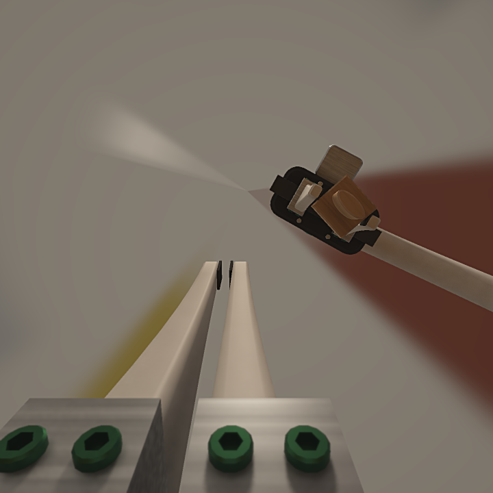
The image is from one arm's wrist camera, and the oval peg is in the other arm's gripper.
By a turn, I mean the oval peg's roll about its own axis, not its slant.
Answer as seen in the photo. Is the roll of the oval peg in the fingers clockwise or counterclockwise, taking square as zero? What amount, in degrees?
clockwise, 18°
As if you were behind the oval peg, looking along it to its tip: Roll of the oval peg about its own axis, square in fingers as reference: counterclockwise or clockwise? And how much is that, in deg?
counterclockwise, 18°
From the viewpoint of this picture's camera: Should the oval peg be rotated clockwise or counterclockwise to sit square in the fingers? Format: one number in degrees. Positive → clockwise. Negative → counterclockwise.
-18
